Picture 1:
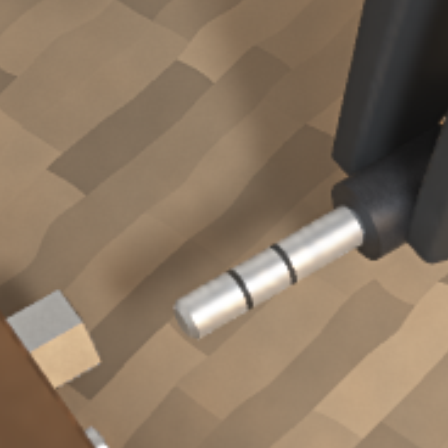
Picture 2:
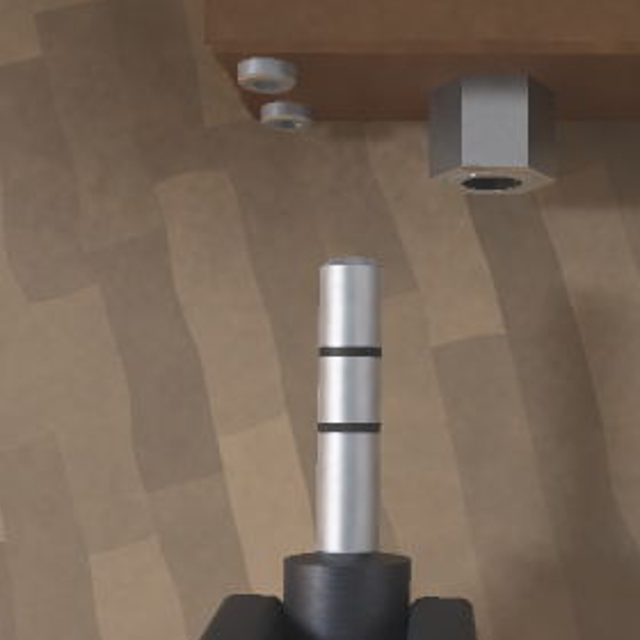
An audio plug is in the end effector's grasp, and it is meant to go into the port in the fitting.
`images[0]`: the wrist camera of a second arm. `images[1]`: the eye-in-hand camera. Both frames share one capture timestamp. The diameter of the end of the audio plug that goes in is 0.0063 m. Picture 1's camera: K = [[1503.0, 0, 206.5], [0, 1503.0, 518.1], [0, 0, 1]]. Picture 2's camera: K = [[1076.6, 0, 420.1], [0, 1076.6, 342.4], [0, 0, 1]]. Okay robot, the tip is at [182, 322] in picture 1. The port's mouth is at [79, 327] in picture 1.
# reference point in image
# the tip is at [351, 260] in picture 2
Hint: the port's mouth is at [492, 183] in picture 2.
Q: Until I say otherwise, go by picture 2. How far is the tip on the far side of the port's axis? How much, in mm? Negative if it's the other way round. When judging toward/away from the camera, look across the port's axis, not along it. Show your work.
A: Picture 2: tip at [351, 260], port at [492, 183]
Picture 1: tip at [182, 322], port at [79, 327]
Let g be the gap along the axis, d the offset away from picture 2's camera, and s the offset to the right in picture 2
s ≈ -14.9 mm
In picture 2 it looks 7.6 mm out along the axis: 0.97 g + 0.23 d + 0.01 s = 7.6
In picture 1 it looks 6.6 mm across the axis (down is positive): 0.57 d - 0.82 s = 6.6
Solving: g = 10.3 mm, d = -9.9 mm
=> -9.9

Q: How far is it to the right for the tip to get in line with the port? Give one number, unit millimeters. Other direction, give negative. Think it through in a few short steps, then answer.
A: Tip at [351, 260], port at [492, 183]
Gap along the axis ≈ 10.4 mm
Pushed straight in, it lands at [352, 159]
Its miss has a component of 139.2 px to the left
Scale that way ≈ 9.34 px/mm
Offset = 139.2 / 9.34 = 14.9 mm
=> 14.9
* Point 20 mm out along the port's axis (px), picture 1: [191, 263]
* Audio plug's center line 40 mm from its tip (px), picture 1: [412, 189]
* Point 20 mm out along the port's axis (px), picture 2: [491, 362]
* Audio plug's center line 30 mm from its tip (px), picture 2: [347, 558]
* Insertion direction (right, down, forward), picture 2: [0.01, -1.00, 0.08]
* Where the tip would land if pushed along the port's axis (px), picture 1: [119, 359]

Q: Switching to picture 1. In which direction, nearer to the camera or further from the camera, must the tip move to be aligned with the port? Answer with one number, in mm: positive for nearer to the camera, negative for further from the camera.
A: -16.6

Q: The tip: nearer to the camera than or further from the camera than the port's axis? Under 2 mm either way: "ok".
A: Nearer
